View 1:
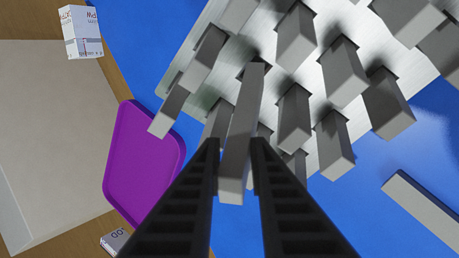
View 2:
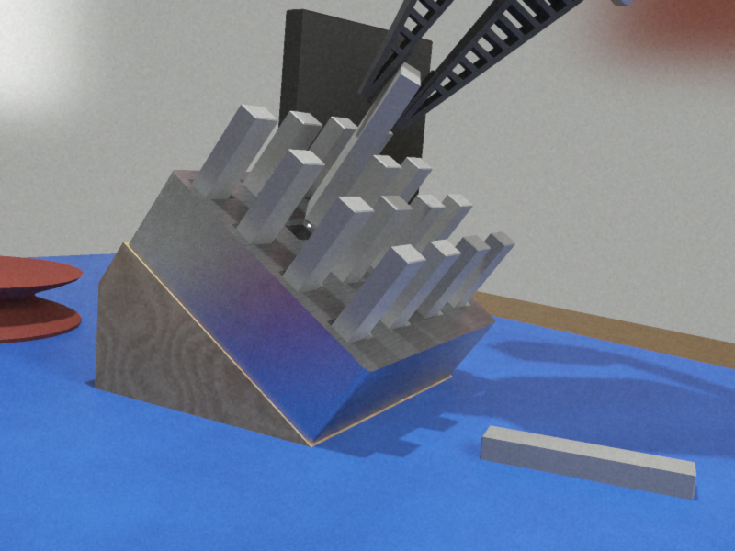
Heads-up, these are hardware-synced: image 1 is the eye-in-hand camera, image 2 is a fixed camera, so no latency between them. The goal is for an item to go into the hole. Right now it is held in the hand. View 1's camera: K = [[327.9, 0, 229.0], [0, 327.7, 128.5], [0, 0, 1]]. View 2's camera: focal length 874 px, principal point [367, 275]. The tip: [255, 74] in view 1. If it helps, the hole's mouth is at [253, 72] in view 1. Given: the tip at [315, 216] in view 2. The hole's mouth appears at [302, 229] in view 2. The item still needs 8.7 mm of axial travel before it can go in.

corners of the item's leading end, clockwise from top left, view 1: [248, 62], [263, 63], [263, 86], [248, 85]
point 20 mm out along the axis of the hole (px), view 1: [250, 87]
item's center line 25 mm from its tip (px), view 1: [250, 99]
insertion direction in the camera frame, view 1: [0.14, -0.60, 0.79]
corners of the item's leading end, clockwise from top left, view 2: [308, 204], [324, 212], [321, 228], [305, 219]
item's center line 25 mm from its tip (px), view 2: [340, 178]
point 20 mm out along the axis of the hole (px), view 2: [323, 198]
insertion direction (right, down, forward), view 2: [-0.56, 0.74, 0.38]
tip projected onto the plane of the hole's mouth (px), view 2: [305, 229]
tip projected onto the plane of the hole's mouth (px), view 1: [256, 68]
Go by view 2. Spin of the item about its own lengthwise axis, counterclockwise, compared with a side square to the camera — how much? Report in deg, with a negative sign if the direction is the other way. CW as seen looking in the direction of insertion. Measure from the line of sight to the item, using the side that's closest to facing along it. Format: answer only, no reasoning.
11
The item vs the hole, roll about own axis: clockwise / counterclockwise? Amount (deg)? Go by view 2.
35° counterclockwise
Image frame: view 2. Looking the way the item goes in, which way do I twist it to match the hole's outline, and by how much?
Clockwise, 35°
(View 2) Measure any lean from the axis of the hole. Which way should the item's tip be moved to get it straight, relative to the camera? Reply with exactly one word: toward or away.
toward
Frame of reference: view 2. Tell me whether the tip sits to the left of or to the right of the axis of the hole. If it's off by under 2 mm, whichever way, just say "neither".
neither
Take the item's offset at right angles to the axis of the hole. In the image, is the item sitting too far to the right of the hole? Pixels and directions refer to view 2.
Yes
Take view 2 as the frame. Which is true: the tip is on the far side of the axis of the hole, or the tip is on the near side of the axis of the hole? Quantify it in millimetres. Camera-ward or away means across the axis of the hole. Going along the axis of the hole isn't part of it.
3.1 mm to the far side
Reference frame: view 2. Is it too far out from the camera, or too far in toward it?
Too far out from the camera, 3.1 mm.
